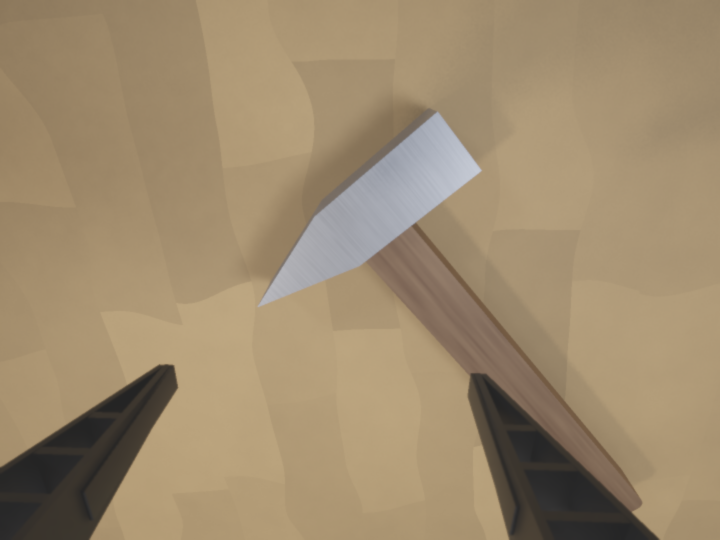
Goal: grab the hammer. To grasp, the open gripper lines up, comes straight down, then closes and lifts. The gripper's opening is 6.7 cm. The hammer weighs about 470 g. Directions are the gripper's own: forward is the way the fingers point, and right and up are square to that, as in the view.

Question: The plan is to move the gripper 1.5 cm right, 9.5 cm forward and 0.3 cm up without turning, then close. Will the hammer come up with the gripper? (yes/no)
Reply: no

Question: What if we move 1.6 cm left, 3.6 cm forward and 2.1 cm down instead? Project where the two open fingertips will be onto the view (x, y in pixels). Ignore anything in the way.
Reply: (184, 358) and (390, 364)

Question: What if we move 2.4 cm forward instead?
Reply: (212, 323) and (451, 329)

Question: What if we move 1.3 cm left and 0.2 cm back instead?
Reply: (116, 379) and (411, 387)

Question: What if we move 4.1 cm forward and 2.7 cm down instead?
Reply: (237, 368) and (435, 374)

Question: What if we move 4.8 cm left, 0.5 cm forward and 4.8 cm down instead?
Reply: (40, 500) and (274, 508)

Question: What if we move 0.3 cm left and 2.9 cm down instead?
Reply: (182, 469) and (445, 477)

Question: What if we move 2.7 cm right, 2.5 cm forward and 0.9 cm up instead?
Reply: (306, 294) and (552, 301)

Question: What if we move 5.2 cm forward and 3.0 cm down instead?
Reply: (246, 357) and (430, 362)
